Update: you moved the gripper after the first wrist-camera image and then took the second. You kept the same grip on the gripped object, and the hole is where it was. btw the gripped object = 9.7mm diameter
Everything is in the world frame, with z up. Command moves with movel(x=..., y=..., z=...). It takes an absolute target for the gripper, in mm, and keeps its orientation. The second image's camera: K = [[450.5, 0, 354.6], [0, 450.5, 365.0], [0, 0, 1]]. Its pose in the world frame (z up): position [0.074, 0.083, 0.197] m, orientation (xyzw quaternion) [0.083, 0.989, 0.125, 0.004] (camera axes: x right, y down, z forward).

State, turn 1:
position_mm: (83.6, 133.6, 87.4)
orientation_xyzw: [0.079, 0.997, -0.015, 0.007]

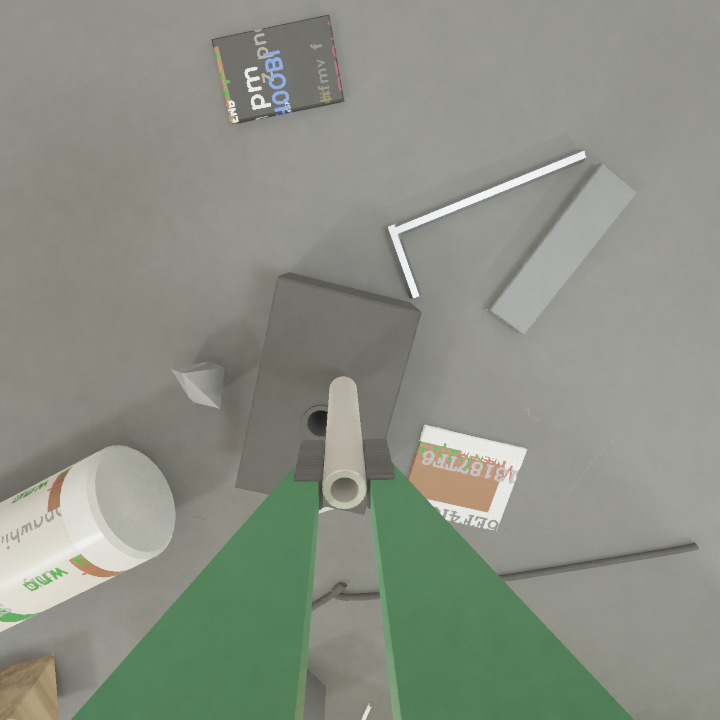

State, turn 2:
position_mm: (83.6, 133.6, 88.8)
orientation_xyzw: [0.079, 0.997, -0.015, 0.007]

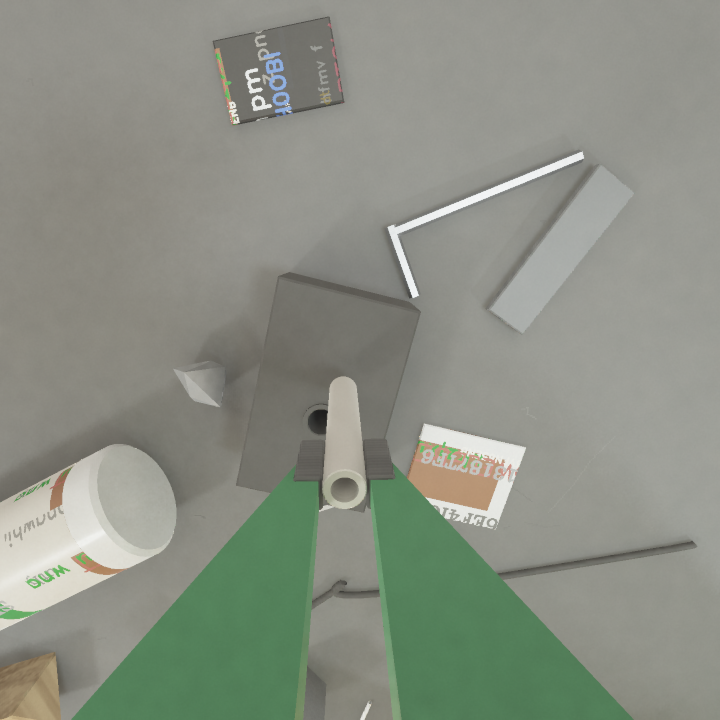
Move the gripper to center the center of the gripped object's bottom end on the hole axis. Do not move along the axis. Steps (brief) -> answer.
Now at (83.6, 133.6, 88.8)
Move by (11.1, 14.4, 0.0)
x: 83.6 + 11.1 = 94.7
y: 133.6 + 14.4 = 148.0
z: 88.8 + 0.0 = 88.8
=> movel(x=94.7, y=148.0, z=88.8)

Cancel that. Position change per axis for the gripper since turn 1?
(0.0, 0.0, 1.4)
